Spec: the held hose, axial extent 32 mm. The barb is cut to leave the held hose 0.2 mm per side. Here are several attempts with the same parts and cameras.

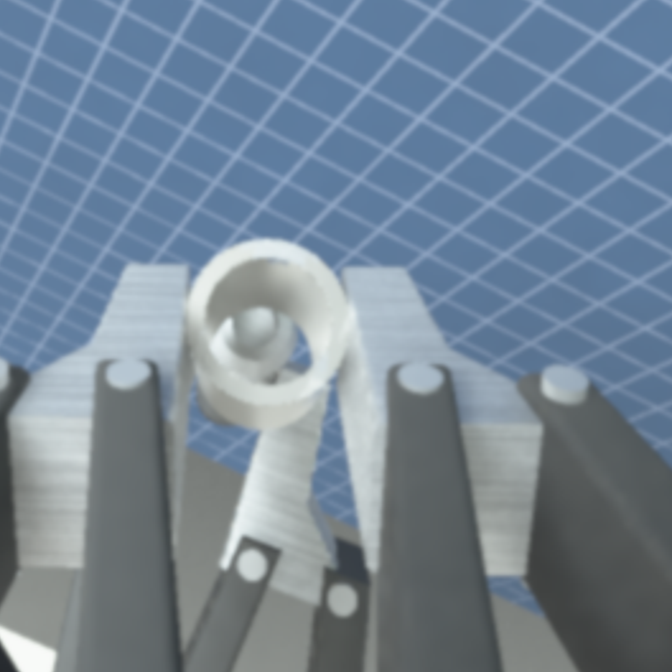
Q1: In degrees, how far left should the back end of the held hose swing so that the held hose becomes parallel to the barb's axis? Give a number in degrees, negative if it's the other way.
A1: -3

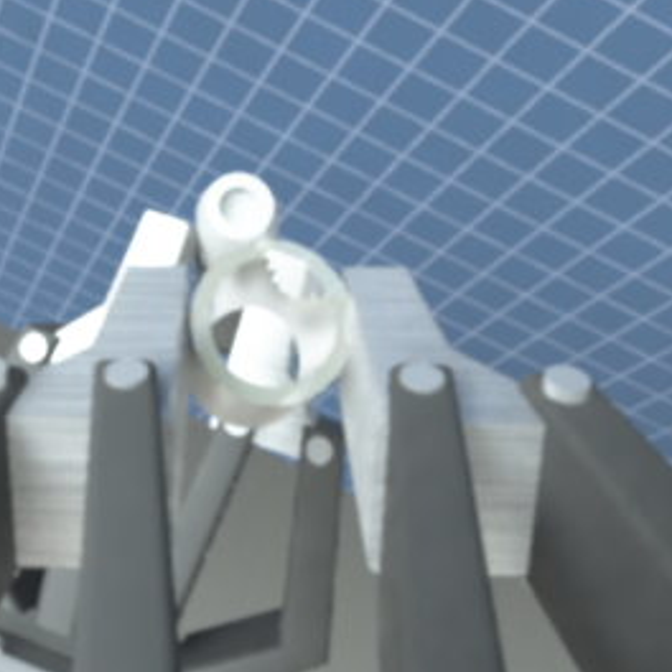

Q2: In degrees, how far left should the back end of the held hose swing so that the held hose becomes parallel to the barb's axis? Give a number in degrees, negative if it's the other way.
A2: +3

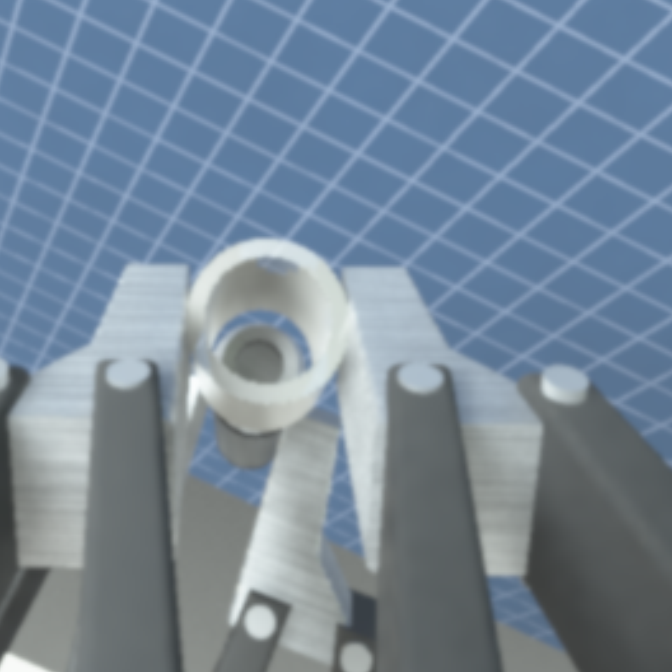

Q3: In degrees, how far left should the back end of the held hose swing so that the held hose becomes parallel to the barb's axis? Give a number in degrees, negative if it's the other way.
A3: 0

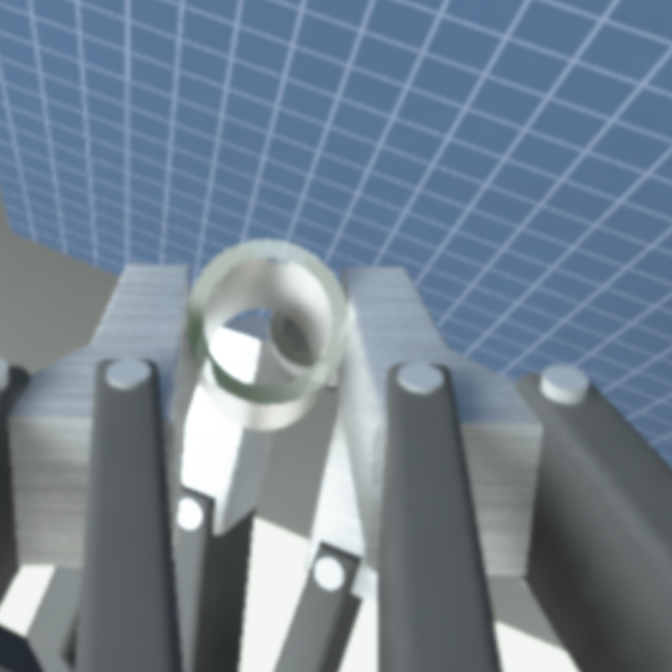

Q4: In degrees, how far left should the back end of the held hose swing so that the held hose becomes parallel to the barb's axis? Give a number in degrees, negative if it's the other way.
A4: +15

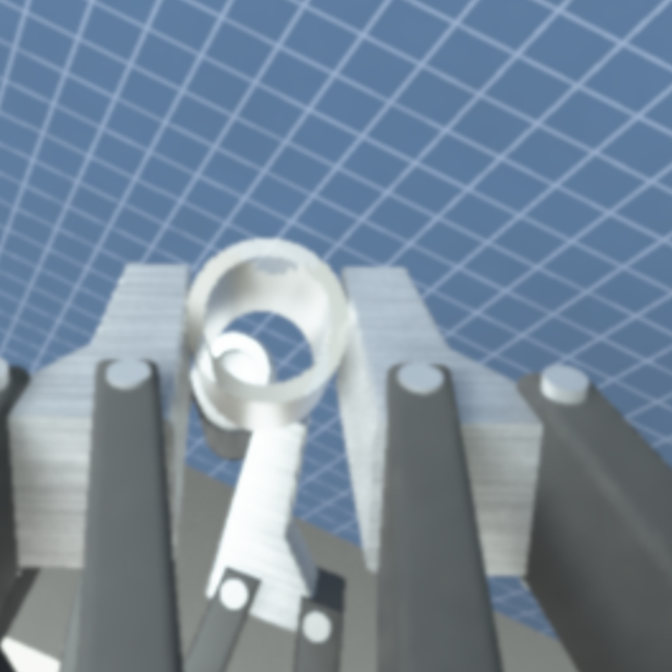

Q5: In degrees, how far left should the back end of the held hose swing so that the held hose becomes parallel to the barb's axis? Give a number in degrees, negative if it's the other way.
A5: 0

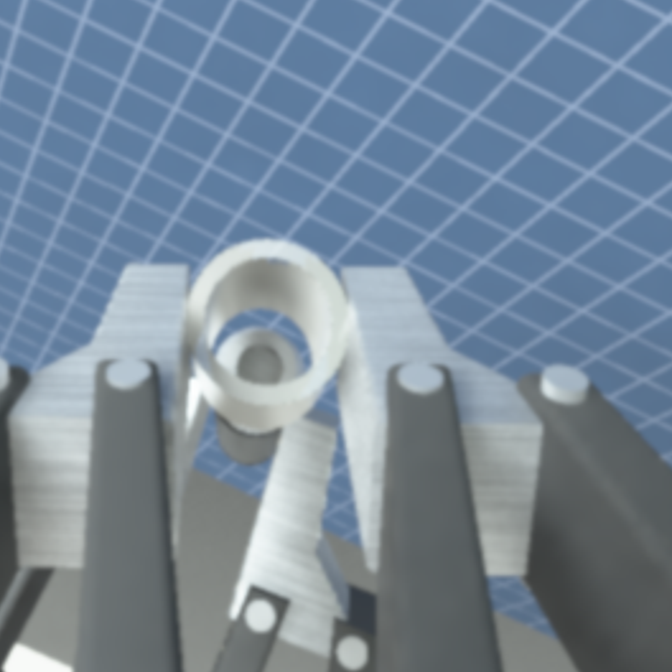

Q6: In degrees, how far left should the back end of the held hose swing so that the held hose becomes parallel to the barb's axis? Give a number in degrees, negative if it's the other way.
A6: 0

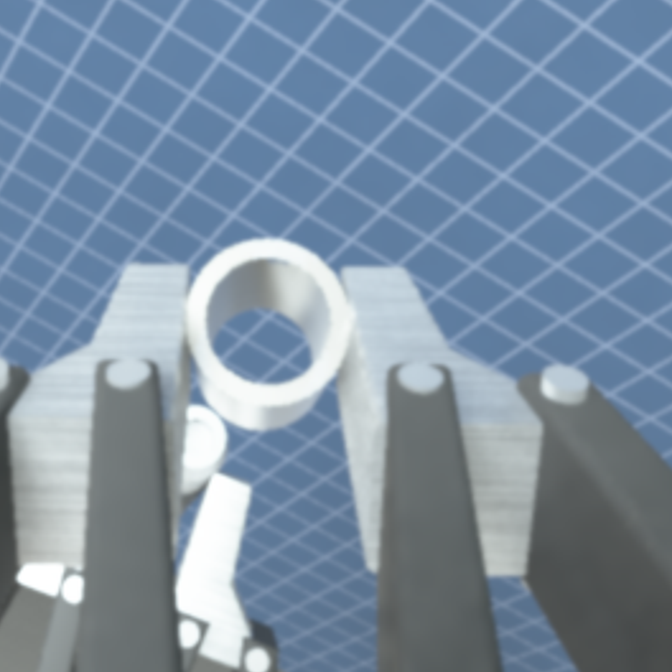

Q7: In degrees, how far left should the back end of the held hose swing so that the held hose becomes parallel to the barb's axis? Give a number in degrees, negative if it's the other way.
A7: -9

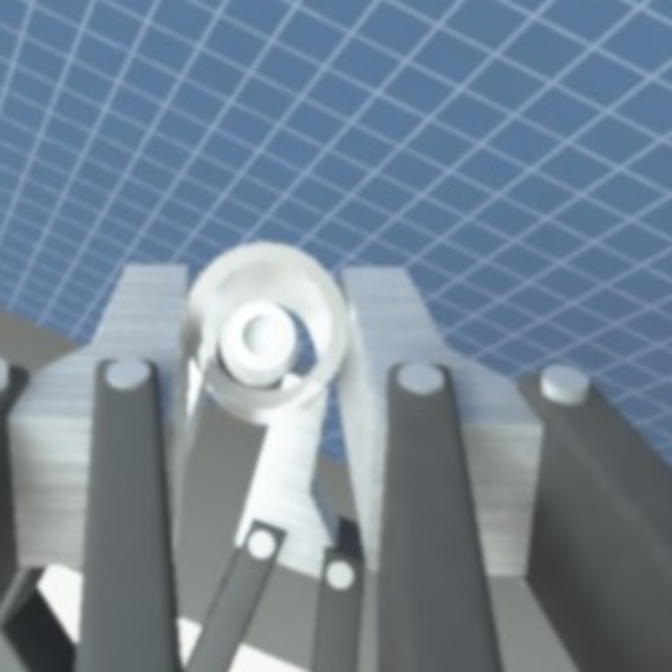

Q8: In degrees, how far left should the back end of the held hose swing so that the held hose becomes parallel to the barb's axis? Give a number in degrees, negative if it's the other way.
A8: -2
